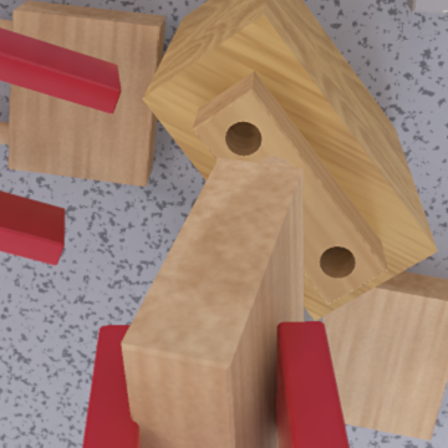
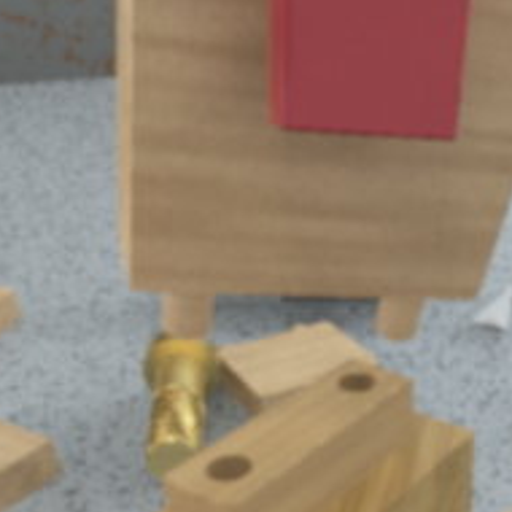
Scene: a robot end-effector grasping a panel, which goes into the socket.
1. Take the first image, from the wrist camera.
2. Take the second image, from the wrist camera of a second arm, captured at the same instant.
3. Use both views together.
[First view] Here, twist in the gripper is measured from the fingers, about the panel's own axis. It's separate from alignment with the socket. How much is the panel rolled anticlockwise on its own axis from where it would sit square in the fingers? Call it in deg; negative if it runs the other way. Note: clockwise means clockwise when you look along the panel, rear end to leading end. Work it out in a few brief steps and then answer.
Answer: Across its leading end, its midline runs from (260, 243) to (296, 248)
Square in the fingers, that would run from (260, 242) to (296, 249)
So it's rolled about 2° anticlockwise
Answer: 2

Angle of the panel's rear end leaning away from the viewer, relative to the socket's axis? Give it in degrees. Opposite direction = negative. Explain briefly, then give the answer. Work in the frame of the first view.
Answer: If it were straight, the panel would be seen about 28° from end-on
It's seen about 40° from end-on
Its rear end leans 40 - 28 = 12° away from the viewer, so its leading end points toward the viewer
Answer: 12

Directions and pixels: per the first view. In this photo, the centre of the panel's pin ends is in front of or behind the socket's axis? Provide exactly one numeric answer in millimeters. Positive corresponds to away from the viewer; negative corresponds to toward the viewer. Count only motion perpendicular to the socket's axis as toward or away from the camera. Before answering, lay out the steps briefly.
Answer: The first view: leading end at (278, 245), socket at (291, 201)
The second view: leading end at (295, 331), socket at (297, 421)
Let g be the gap along the axis, d the offset away from the first view's camera, and s the offset to the right in the first view
s ≈ -2.2 mm
In the first view it looks 7.2 mm out along the axis: 0.42 g + 0.91 d + 0.01 s = 7.2
In the second view it looks 12.4 mm out along the axis: 0.86 g + 0.1 d + 0.51 s = 12.4
Solving: g = 15.6 mm, d = 0.7 mm
Answer: 0.7

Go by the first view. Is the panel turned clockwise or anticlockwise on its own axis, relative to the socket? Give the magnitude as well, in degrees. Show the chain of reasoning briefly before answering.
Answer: Across its leading end, its midline runs from (260, 243) to (296, 248)
Matched to the socket, that would run from (264, 251) to (292, 239)
So it's rolled about 35° clockwise
Answer: Clockwise, 35°

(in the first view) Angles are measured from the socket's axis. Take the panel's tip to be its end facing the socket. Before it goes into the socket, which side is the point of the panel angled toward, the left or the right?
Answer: It's angled toward the right.

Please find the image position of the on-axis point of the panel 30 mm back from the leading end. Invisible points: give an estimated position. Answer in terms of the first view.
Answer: (228, 383)

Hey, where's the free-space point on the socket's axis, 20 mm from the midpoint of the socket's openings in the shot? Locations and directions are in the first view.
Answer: (291, 255)

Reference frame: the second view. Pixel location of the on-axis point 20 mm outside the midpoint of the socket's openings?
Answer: (284, 295)

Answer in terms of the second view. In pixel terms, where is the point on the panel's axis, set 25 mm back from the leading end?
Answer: (326, 153)

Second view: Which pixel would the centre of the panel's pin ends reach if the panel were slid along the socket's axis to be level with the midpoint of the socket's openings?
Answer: (305, 428)

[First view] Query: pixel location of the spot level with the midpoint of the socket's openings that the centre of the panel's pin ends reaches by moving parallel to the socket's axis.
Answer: (279, 204)

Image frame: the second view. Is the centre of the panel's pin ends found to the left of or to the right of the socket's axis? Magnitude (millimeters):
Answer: Right, 1.1 mm

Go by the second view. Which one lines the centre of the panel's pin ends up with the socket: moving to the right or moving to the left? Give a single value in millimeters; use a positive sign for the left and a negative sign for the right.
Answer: 1.1
